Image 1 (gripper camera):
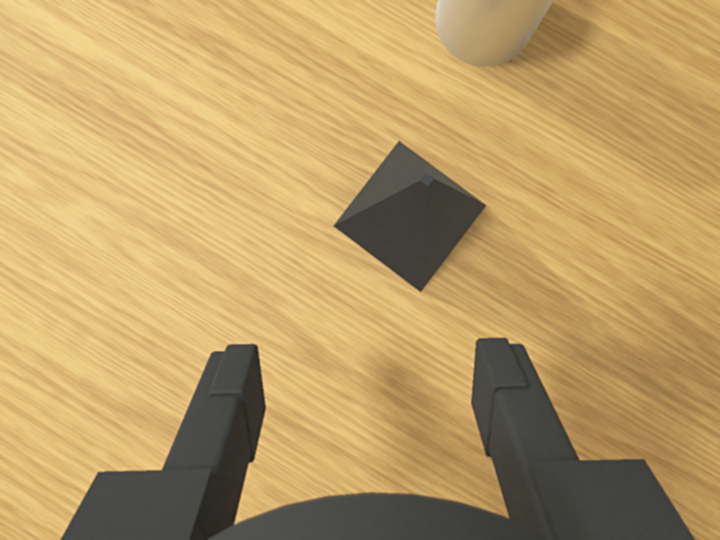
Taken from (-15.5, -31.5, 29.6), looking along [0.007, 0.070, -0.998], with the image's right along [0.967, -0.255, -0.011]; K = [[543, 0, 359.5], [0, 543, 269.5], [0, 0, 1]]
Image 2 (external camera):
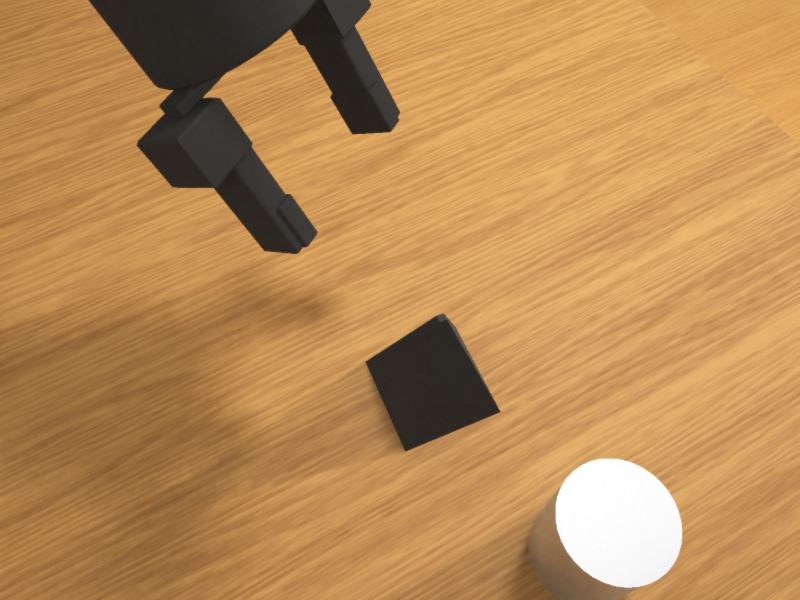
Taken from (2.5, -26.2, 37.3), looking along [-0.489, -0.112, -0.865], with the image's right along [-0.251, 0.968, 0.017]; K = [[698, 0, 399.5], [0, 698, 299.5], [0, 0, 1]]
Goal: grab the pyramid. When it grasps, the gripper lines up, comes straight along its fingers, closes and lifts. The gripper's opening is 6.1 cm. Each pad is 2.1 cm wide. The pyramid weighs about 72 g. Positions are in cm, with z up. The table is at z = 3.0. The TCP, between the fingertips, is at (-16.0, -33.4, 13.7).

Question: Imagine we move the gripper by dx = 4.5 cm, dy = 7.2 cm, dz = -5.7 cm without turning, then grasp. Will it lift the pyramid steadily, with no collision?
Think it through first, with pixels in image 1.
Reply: Open fingertips: (352, 157) and (504, 153)
Their height above the table: 5.1 cm
Way in: clear.
The fingers overlap it by 3.0 cm from their tips.
They meet a corner or a slope.
That's too steep for friction to hold.
Answer: No.
